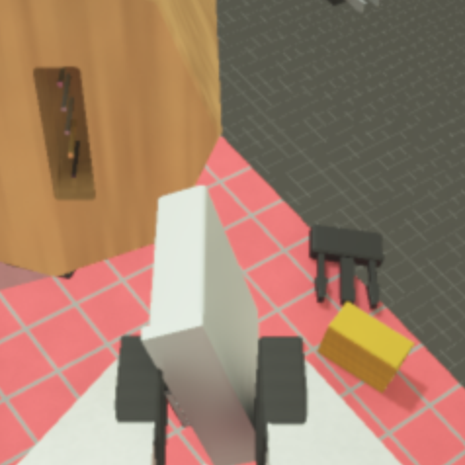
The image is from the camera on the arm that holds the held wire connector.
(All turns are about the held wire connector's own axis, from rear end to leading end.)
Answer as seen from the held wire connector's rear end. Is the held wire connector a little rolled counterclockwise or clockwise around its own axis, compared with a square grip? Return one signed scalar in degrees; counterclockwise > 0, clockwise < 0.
20

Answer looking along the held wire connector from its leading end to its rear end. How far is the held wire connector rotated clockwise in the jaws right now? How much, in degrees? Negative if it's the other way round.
20

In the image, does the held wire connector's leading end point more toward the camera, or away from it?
Away
